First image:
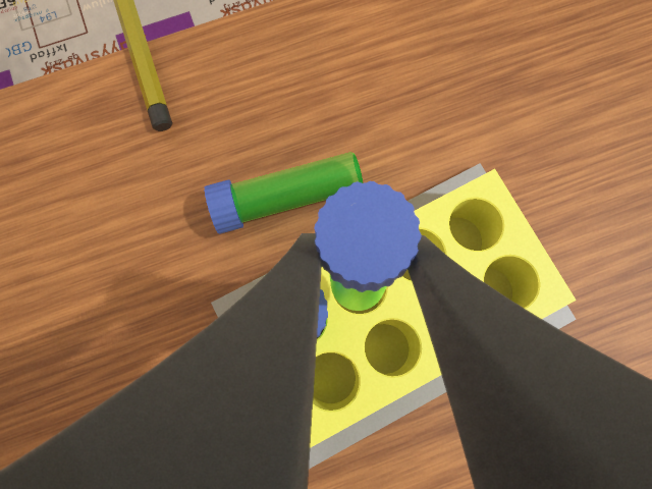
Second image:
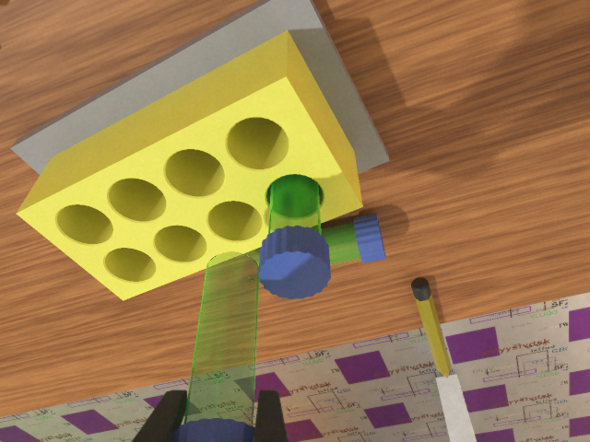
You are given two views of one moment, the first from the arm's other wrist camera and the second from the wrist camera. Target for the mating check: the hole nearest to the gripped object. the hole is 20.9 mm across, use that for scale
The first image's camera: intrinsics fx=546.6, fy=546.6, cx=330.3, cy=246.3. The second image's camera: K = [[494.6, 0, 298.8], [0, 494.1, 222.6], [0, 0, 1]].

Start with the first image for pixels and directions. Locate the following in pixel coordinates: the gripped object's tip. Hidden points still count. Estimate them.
(357, 284)
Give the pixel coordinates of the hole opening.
(359, 286)
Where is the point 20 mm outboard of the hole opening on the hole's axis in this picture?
(362, 278)
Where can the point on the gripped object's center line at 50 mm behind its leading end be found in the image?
(363, 251)
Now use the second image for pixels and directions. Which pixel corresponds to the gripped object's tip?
(233, 267)
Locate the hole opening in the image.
(235, 222)
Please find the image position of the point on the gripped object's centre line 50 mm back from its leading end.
(220, 409)
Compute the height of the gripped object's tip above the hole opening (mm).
26 mm
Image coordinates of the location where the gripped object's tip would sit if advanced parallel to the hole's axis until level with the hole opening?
(239, 217)
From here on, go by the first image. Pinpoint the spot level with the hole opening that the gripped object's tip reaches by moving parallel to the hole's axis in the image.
(354, 292)
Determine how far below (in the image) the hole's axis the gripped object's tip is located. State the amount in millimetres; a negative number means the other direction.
3
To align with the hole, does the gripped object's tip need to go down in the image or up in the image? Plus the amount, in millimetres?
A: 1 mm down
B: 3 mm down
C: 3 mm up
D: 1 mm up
C
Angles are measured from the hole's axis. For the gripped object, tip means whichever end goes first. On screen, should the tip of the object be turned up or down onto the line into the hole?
up
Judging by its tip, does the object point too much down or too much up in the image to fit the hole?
down
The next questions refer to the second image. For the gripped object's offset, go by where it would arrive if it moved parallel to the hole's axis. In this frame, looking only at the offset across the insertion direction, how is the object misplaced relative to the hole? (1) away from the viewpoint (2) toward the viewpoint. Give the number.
2
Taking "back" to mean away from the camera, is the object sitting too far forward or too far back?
too far forward
